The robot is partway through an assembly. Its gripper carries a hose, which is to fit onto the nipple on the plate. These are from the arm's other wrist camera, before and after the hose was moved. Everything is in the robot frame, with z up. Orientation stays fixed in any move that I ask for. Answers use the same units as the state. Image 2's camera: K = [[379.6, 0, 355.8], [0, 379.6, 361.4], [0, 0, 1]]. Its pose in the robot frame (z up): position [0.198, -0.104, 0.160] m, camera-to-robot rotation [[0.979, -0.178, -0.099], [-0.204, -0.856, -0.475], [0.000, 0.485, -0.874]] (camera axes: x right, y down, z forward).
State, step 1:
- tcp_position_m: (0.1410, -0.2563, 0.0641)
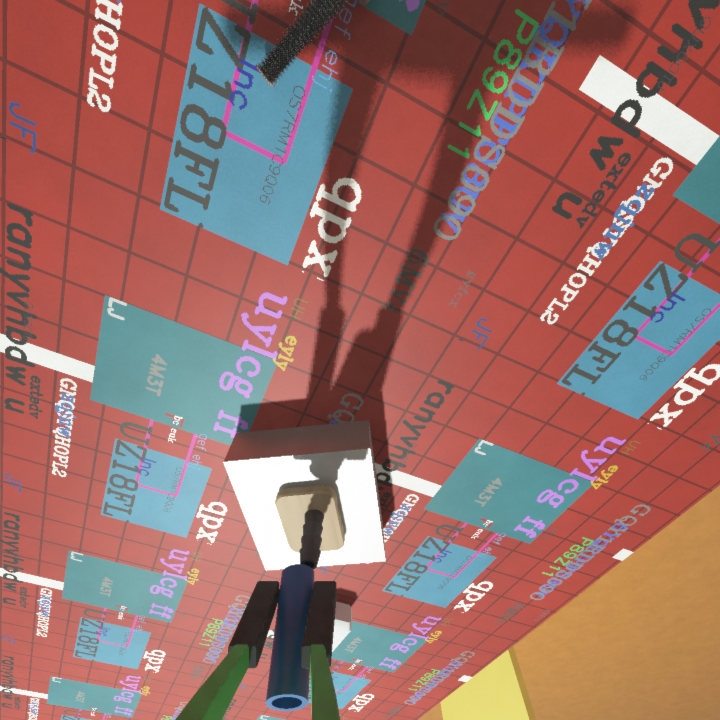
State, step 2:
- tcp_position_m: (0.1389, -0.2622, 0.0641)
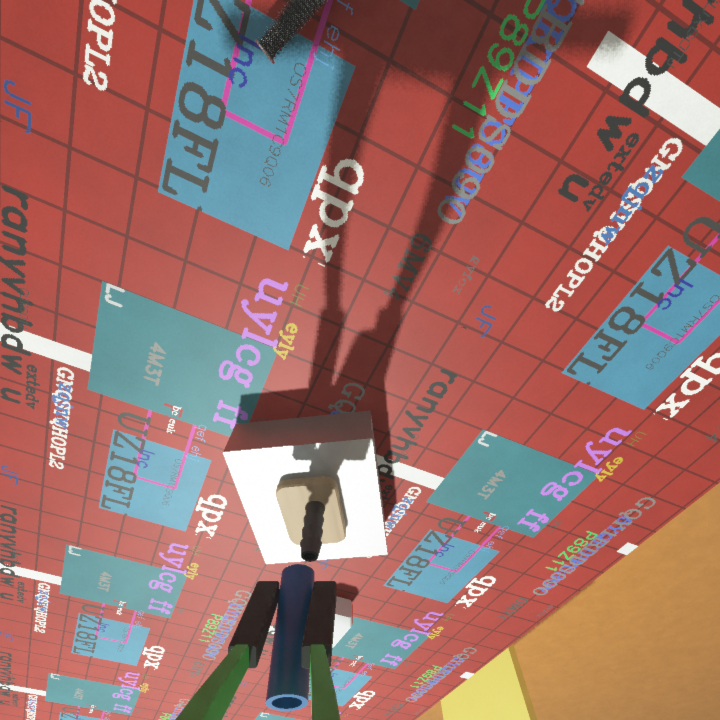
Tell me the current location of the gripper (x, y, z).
(0.1389, -0.2622, 0.0641)
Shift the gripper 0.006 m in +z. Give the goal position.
(0.1389, -0.2622, 0.0701)
